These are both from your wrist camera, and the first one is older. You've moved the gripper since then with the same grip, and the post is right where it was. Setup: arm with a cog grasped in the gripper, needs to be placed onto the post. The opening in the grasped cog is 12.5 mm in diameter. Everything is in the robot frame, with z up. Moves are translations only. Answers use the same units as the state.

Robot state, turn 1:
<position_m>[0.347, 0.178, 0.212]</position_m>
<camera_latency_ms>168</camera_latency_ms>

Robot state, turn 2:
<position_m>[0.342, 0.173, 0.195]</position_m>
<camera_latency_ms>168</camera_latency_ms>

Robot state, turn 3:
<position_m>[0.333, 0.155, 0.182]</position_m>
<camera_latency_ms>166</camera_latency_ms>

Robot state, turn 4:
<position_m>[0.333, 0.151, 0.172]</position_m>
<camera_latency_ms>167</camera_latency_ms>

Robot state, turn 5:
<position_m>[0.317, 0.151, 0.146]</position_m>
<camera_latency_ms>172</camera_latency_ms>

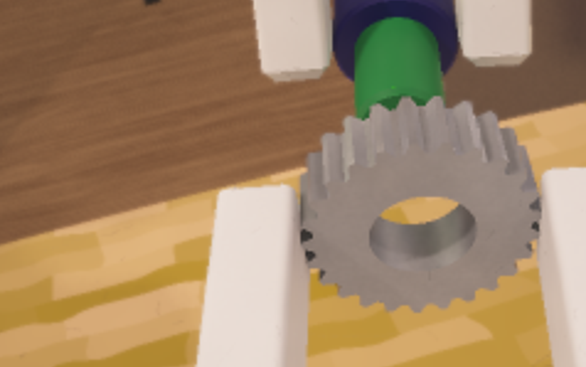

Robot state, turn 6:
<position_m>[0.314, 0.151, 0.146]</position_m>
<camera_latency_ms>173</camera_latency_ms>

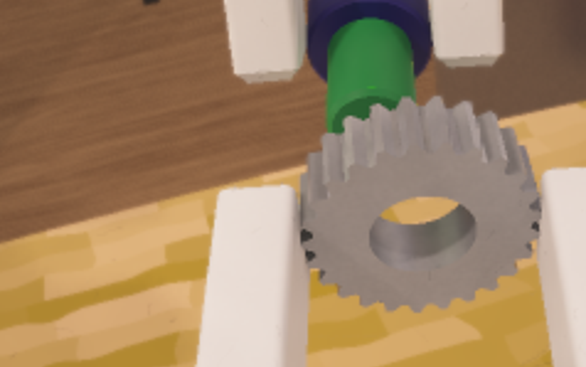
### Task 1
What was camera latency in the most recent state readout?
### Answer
173 ms
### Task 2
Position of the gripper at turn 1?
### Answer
[0.347, 0.178, 0.212]
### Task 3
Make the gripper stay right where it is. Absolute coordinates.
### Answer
[0.314, 0.151, 0.146]
